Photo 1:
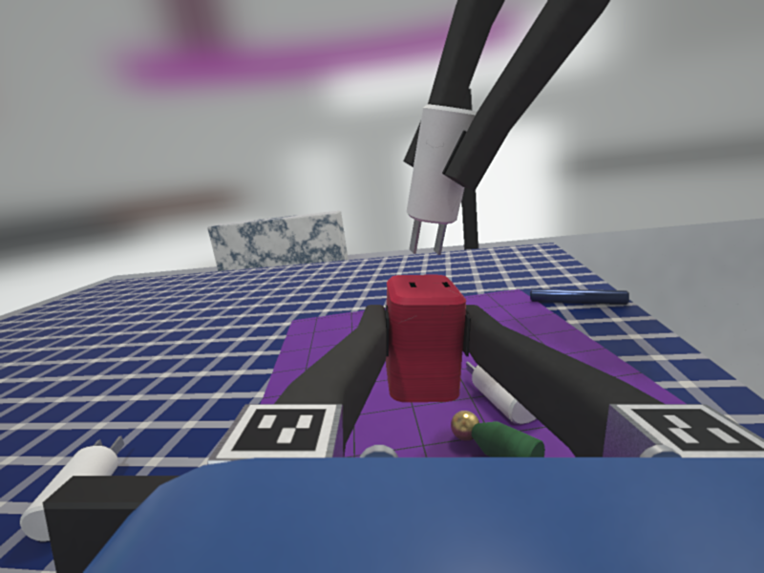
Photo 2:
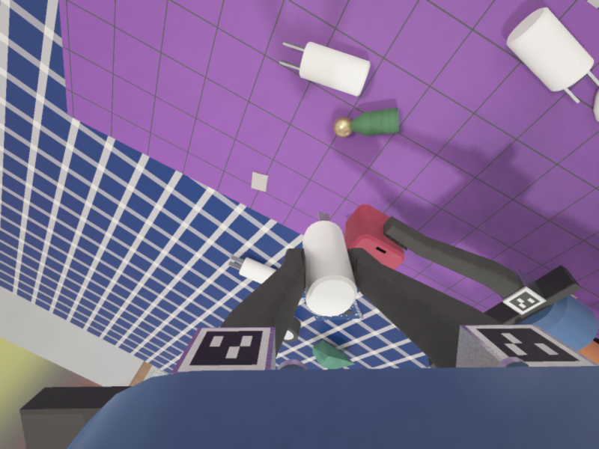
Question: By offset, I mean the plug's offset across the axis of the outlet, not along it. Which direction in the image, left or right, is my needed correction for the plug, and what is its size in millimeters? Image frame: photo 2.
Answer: Right, 34.3 mm
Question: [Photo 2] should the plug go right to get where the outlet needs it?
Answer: yes
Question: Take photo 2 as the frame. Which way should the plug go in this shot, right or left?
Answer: It should go right.
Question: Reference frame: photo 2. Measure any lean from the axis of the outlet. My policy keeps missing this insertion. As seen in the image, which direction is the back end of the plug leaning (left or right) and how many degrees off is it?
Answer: Right, 10 degrees
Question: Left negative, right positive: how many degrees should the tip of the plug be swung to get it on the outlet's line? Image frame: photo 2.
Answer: 10°
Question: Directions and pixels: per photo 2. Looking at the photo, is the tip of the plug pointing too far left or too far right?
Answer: It's pointing too far left.
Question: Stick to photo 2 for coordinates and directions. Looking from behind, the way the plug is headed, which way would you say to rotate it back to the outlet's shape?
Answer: Clockwise.
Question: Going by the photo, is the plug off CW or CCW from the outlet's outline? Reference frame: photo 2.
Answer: It's off 12° CCW.
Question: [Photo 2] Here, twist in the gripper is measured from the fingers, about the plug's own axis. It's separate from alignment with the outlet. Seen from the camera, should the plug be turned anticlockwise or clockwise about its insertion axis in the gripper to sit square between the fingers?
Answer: Anticlockwise
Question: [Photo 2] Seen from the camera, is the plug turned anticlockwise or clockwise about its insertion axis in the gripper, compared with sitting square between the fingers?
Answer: Clockwise
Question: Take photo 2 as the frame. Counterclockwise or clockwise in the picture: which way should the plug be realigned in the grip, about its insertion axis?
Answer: counterclockwise
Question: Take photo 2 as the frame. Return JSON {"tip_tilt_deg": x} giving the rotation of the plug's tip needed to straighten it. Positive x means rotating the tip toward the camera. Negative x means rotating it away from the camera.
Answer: {"tip_tilt_deg": 2}
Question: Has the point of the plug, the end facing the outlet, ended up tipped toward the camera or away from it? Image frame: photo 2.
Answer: Away from it
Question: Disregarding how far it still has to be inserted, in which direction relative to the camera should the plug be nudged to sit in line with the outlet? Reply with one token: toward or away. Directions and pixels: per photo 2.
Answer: away
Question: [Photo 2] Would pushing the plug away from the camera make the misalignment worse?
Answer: No
